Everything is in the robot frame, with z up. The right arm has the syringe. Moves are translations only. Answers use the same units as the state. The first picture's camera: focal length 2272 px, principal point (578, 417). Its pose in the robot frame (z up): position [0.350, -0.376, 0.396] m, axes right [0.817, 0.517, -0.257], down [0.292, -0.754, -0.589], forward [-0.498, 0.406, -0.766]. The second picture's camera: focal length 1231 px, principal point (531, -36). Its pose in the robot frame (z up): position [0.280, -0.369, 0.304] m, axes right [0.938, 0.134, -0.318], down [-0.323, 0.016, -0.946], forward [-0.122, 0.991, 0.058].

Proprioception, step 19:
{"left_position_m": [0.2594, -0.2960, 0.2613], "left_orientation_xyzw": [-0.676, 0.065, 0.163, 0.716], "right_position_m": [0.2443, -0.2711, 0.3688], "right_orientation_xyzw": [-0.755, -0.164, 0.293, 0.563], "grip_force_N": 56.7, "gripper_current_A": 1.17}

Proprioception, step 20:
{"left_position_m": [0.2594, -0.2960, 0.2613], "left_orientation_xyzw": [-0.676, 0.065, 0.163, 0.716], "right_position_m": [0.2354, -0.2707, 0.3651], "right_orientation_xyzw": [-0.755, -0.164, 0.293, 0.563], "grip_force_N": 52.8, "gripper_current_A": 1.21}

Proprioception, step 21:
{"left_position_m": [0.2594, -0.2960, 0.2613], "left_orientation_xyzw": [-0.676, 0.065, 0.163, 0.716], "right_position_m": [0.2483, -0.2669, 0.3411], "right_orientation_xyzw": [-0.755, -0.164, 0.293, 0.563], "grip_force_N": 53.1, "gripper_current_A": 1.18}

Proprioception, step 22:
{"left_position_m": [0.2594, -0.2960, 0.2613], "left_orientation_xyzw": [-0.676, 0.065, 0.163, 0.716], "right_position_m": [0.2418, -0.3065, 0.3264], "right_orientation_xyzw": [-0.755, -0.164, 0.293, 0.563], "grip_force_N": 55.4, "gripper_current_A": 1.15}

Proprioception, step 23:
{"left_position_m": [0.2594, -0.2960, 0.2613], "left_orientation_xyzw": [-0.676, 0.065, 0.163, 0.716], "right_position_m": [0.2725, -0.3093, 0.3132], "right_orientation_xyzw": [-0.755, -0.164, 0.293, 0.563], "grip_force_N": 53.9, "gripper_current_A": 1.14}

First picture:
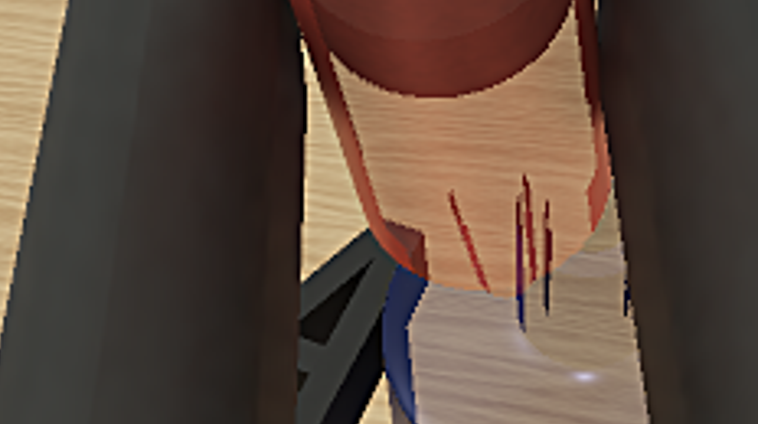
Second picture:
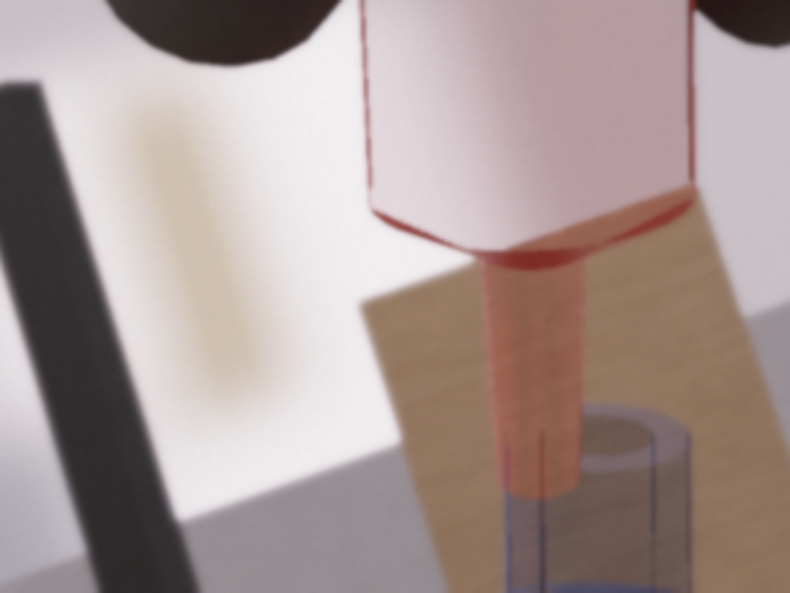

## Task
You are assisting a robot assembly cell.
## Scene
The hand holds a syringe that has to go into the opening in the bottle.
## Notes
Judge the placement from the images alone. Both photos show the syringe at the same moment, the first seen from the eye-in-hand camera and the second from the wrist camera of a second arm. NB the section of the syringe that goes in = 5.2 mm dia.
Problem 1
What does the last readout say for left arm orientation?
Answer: [-0.676, 0.065, 0.163, 0.716]
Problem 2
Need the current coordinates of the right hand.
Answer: [0.2725, -0.3093, 0.3132]
